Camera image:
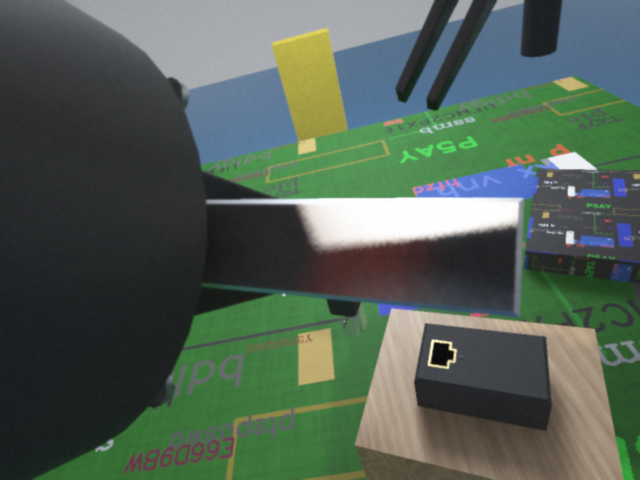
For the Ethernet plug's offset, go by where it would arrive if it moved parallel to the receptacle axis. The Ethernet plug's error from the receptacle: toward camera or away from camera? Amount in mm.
Away from camera, 13 mm.

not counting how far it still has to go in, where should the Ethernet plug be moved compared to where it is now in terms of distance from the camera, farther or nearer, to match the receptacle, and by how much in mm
nearer, 13 mm

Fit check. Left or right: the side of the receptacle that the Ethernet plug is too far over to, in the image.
Left

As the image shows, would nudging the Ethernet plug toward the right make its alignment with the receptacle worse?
No
